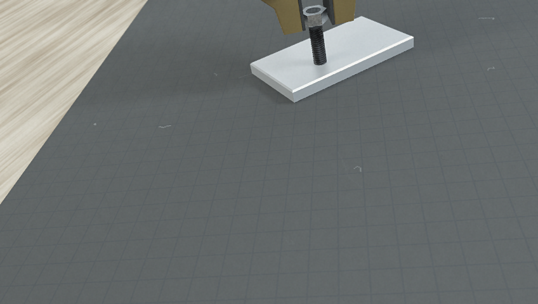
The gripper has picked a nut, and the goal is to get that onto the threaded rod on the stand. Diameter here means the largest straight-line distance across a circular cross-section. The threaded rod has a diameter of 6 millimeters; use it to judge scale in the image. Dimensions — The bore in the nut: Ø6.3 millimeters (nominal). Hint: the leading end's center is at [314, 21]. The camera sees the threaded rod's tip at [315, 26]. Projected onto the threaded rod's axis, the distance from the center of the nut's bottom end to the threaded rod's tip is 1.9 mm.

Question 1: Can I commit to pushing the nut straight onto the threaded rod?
Yes. It's lined up and straight, so push it straight on.
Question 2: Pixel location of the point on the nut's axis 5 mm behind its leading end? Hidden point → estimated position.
[313, 10]
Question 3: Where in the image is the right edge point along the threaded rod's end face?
[322, 25]
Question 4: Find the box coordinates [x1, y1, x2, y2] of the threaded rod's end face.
[308, 23, 322, 29]
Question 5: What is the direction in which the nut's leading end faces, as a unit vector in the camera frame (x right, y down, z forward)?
[0.17, 0.79, 0.58]
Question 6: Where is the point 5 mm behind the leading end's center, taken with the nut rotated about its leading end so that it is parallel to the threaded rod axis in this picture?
[313, 10]
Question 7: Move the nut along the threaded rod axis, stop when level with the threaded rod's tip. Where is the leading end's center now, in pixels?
[315, 26]
